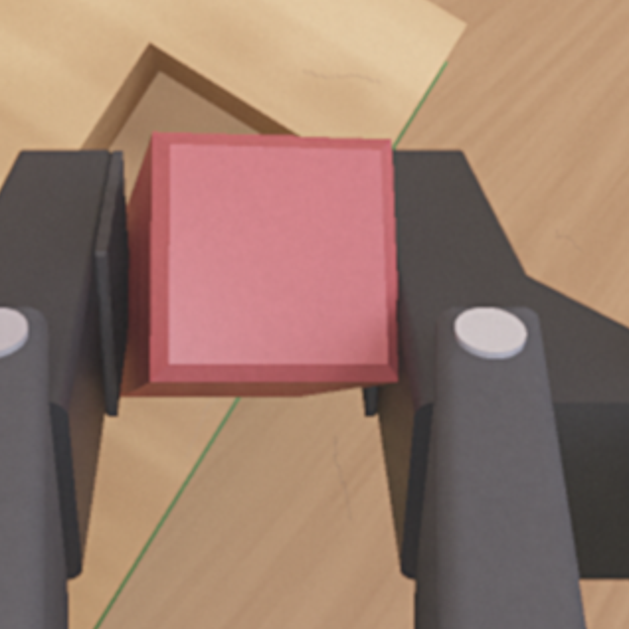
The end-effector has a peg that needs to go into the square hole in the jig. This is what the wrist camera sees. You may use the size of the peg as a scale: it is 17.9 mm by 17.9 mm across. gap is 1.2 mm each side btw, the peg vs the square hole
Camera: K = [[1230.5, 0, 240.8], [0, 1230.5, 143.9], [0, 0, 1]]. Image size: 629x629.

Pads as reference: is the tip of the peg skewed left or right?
Left
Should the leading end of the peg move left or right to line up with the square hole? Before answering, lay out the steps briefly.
Tip at [210, 306], square hole at [177, 168]
Gap along the axis ≈ 8.3 mm
Pushed straight in, it lands at [212, 306]
Its miss has a component of 35.4 px right
Scale that way ≈ 9.28 px/mm
Offset = 35.4 / 9.28 = 3.8 mm
=> Left
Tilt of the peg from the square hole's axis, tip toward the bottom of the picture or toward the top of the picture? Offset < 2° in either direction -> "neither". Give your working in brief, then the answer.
Tip at [210, 306]
30 mm back along its center line: [260, 267]
If it were straight, that would be at [201, 308]
The difference has a component of 41.0 px toward the top of the picture
At about 13.17 px/mm, that's 41.0 / 13.17 = 3.1 mm
Its tail end leans asin(3.1 / 30) = 6° that way, so its tip points toward the bottom of the picture
=> Down
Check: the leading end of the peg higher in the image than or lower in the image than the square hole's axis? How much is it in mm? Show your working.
Tip at [210, 306], square hole at [177, 168]
Gap along the axis ≈ 8.3 mm
Pushed straight in, it lands at [212, 306]
Its miss has a component of 138.1 px toward the bottom of the picture
Scale that way ≈ 9.29 px/mm
Offset = 138.1 / 9.29 = 14.9 mm
=> Lower, 14.9 mm
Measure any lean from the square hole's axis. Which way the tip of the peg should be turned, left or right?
It should be turned to the right.
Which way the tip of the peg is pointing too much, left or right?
It points too much to the left.
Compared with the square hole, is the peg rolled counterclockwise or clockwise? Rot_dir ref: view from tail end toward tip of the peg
Counterclockwise
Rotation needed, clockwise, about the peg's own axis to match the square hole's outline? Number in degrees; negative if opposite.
32
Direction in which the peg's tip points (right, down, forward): [-0.15, 0.23, 0.96]
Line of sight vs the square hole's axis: 7°
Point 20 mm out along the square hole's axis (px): [166, 145]
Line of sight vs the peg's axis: 9°
